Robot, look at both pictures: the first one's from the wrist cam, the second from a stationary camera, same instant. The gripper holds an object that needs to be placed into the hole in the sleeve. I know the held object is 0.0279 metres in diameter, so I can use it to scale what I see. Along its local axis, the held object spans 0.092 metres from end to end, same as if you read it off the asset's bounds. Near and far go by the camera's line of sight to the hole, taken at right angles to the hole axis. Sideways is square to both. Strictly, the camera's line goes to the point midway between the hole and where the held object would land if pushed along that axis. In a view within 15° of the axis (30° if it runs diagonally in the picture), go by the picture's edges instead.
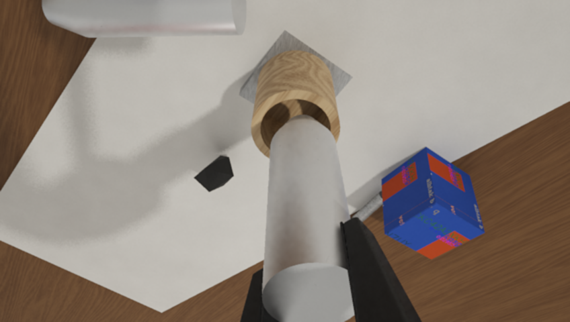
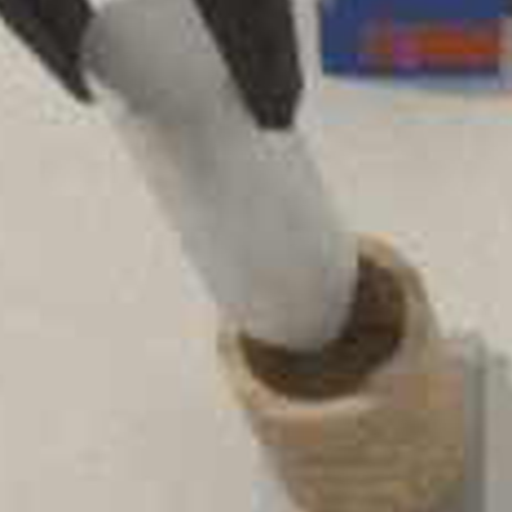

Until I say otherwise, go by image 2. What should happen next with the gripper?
Swing the object's rear end 3 degrees right, pivoting on its tip. Move the object 2.0 mm right and 2.5 mm toward the camera. Then guide it straight in.

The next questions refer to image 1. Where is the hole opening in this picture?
(295, 130)

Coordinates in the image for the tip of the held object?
(301, 129)

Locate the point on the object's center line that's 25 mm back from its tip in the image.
(303, 160)

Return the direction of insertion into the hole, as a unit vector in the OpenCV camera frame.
[0.02, -0.59, 0.81]

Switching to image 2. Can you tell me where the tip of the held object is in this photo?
(307, 315)

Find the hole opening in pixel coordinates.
(322, 325)

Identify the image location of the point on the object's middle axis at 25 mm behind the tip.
(271, 249)

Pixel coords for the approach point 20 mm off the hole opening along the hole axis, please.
(299, 271)

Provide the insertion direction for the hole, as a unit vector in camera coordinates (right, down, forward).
[0.14, 0.46, 0.88]

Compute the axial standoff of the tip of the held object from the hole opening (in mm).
1.6

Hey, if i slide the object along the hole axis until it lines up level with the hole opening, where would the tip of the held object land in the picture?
(308, 319)

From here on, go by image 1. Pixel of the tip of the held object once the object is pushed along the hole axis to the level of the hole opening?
(301, 127)
